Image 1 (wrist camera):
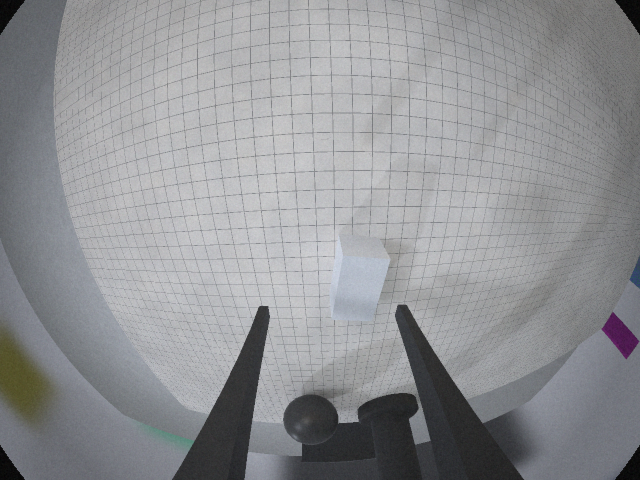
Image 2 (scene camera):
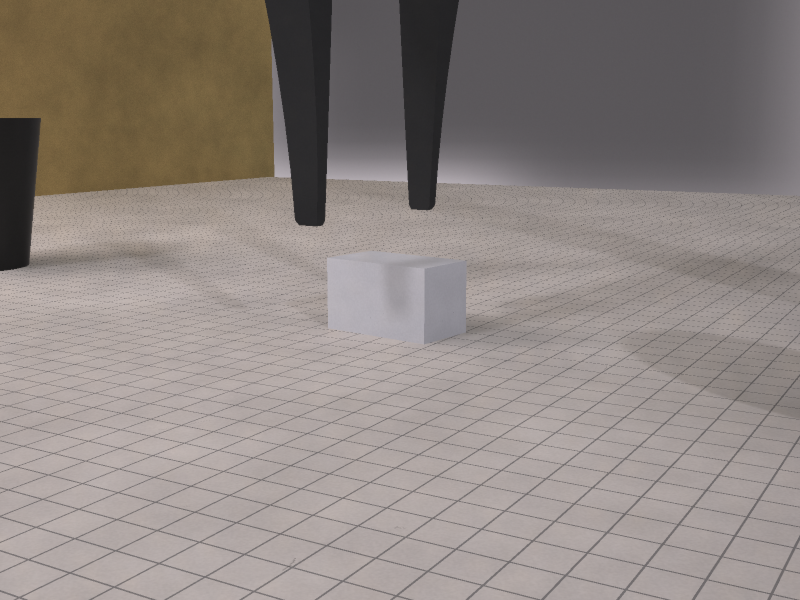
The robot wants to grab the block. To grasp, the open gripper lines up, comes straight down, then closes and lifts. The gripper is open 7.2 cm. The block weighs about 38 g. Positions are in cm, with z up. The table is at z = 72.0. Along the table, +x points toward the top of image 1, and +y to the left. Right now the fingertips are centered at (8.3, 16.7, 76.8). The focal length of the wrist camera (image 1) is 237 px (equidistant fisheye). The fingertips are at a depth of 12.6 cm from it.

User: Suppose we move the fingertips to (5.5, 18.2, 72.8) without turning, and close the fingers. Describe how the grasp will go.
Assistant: A finger hits the block on the way in.

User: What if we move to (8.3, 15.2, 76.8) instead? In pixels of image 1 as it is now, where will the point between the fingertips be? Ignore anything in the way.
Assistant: (360, 311)

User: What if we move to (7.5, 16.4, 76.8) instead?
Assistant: (339, 322)

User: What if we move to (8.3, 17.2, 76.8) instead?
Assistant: (325, 312)

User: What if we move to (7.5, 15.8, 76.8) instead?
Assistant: (348, 322)
